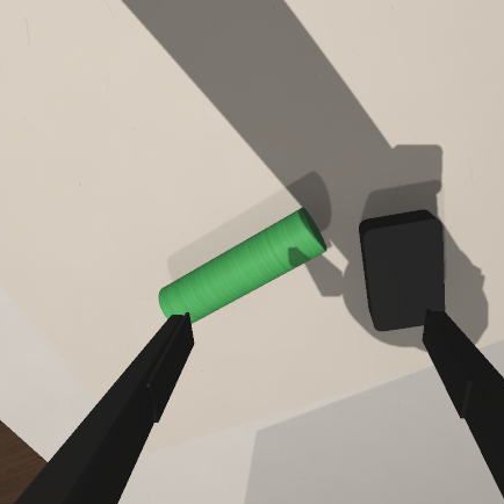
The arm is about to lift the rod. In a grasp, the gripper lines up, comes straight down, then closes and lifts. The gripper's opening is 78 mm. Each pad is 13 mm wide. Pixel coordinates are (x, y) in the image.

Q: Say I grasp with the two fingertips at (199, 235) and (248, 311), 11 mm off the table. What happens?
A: It's held firmly, and lifts cleanly.
